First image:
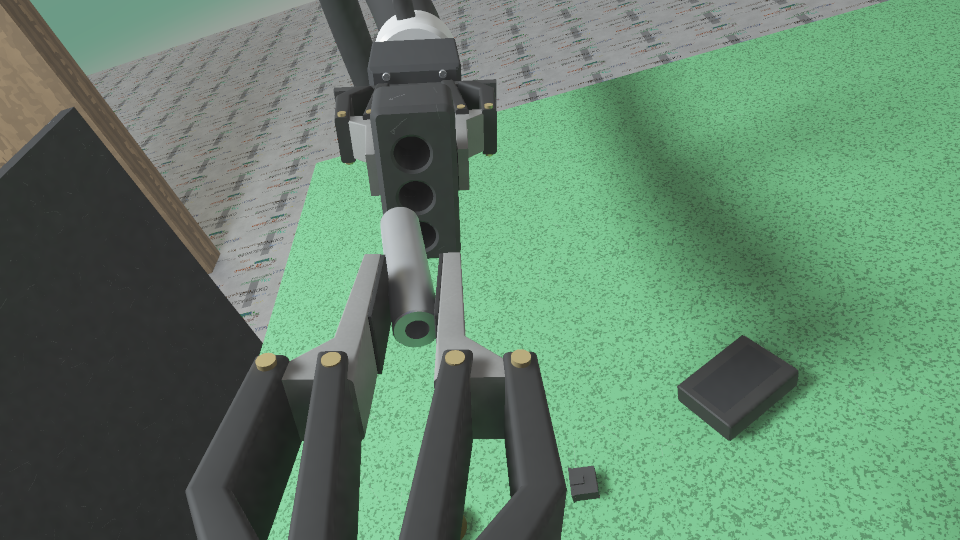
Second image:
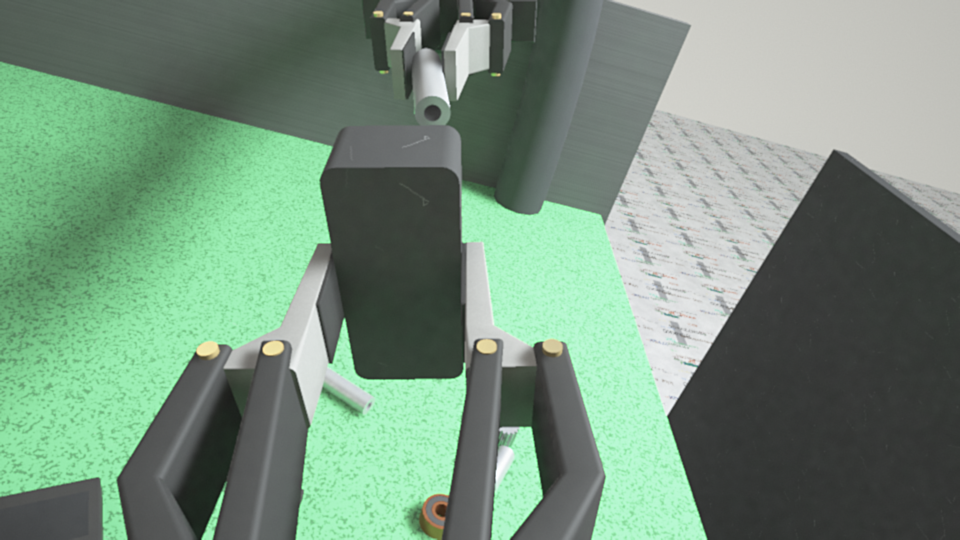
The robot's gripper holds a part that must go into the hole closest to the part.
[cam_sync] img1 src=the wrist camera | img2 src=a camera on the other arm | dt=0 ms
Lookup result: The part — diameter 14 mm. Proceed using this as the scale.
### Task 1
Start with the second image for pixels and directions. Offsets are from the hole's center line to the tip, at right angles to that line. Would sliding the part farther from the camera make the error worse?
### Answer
No

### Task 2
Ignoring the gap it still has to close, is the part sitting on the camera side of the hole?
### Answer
Yes

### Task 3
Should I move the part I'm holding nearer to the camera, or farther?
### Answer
I should move it farther.

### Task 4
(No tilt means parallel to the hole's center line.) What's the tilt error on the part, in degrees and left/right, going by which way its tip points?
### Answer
6° right

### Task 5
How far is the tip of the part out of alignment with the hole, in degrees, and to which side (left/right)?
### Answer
6 degrees, right

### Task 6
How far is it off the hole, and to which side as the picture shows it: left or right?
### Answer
4.3 mm to the right

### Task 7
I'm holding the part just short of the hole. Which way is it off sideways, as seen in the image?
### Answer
Right.
